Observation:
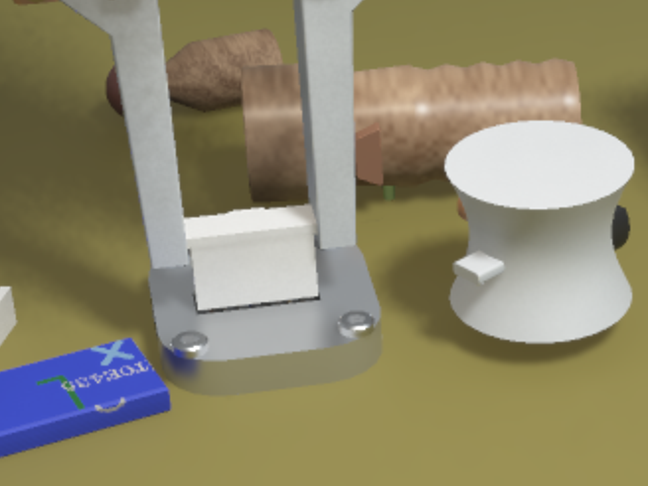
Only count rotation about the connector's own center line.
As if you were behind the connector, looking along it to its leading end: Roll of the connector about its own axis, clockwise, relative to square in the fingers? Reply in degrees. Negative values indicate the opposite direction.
0
